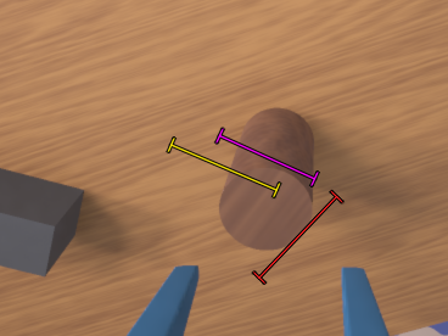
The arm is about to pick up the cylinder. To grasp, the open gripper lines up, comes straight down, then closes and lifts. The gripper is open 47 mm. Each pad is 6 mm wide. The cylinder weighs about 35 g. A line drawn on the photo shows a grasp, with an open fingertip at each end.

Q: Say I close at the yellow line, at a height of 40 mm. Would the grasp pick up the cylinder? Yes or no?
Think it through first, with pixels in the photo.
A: Open fingertips: (171, 144) and (276, 190)
Way in: a finger hits the cylinder at (286, 218).
Answer: No
